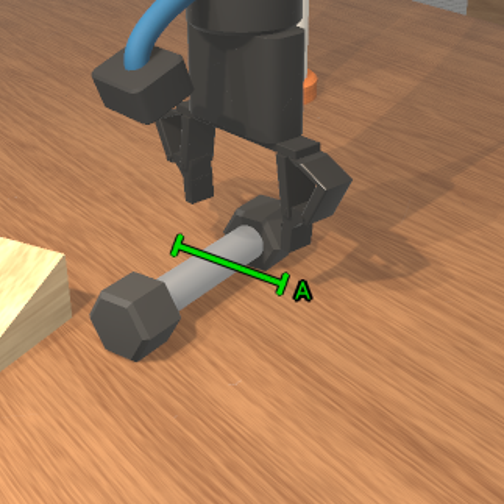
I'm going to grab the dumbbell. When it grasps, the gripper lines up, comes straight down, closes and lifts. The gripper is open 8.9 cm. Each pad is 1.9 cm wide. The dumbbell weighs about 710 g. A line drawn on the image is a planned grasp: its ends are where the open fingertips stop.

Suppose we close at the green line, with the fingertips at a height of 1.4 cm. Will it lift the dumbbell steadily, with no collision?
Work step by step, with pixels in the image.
Open fingertips: (177, 245) and (282, 284)
Way in: clear.
The fingers overlap it by 1.8 cm from their tips.
Width at the pads: 2.4 cm
Once gripped, the pads press on it head-on.
Weight: about 710 g
Center of mass: (203, 271), 2.6 cm horizontally from the middle of where it's gripped
The pads can hold that.
Answer: Yes.
